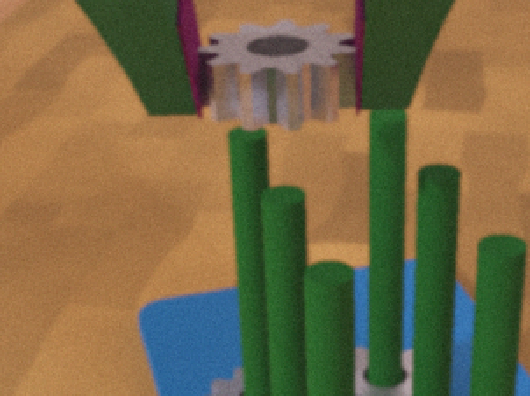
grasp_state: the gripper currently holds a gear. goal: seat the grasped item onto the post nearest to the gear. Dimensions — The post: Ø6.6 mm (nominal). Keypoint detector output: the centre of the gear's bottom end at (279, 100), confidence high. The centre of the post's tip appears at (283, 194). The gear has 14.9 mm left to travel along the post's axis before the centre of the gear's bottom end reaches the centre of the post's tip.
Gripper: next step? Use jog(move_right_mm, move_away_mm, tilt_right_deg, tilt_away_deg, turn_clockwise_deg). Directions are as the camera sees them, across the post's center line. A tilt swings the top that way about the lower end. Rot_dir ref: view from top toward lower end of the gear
jog(0.0, 0.6, 0, 0, 0)

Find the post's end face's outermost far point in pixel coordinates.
(283, 185)

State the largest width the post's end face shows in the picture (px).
45 px

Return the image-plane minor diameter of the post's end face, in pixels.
20 px

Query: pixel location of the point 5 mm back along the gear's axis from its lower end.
(278, 66)

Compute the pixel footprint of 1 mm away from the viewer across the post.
3.0

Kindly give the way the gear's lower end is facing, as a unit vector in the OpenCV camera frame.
[0.04, 0.85, 0.53]

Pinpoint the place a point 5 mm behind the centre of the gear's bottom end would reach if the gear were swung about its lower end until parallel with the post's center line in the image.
(278, 66)

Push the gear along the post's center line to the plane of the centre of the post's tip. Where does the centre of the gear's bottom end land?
(283, 196)
